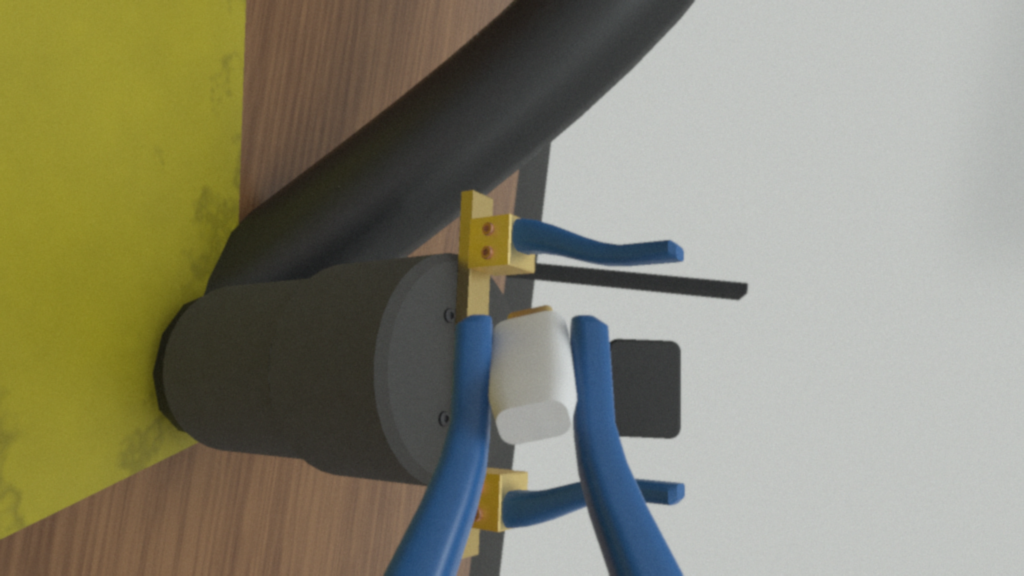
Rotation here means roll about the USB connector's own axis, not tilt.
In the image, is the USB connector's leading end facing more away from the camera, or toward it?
Away
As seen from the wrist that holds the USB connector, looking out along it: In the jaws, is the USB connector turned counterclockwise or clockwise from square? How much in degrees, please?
15 degrees counterclockwise
